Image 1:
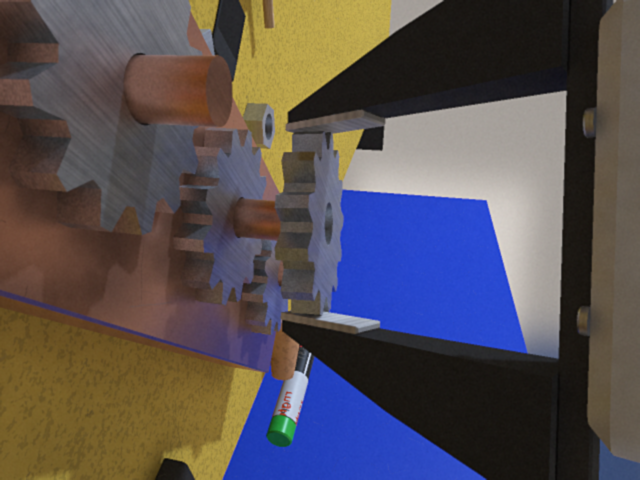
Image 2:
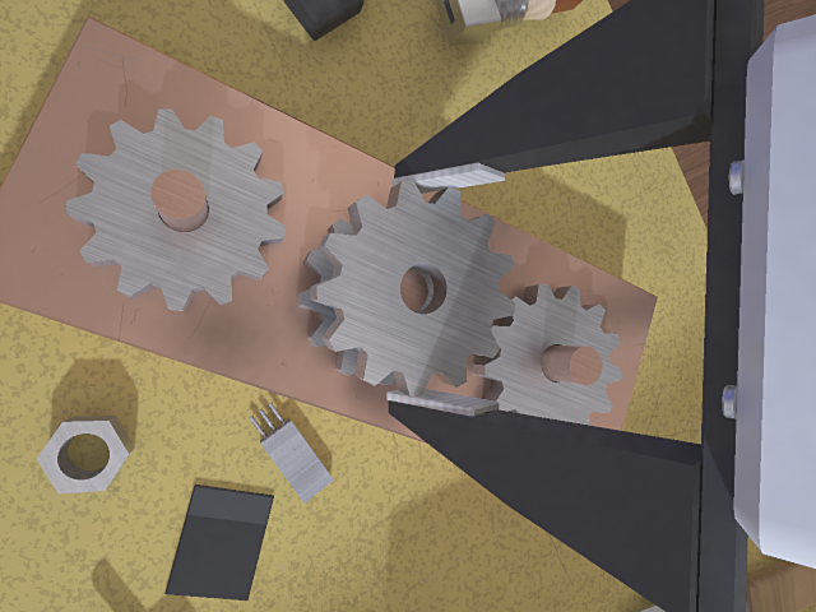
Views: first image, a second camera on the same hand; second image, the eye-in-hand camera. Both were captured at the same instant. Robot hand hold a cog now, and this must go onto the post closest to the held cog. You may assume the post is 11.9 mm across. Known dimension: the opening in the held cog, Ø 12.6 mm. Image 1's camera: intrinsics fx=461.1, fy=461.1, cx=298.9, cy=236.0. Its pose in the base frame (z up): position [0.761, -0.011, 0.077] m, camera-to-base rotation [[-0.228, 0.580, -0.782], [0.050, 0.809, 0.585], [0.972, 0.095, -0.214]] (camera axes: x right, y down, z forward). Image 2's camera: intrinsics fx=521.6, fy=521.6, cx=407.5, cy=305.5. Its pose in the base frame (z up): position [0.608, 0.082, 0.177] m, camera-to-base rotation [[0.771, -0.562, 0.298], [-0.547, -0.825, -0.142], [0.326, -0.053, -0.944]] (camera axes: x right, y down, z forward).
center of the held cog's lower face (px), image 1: (301,223)
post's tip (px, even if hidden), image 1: (287,221)
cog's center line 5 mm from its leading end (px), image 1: (317,223)
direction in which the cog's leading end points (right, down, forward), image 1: [-0.97, -0.03, 0.25]
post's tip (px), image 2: (407,290)
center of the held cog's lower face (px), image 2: (411,289)
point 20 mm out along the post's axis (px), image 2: (435,283)
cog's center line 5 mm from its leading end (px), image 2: (418,289)
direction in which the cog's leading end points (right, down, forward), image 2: [-0.36, -0.02, 0.93]
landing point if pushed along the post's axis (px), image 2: (406,290)
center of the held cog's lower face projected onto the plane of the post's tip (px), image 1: (288,221)
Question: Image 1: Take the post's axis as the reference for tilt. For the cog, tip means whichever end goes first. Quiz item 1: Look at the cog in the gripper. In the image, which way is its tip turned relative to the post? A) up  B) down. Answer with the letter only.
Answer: B
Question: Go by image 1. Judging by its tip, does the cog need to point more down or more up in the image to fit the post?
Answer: up
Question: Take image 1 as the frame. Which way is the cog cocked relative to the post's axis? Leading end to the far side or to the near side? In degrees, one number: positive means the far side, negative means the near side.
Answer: 2
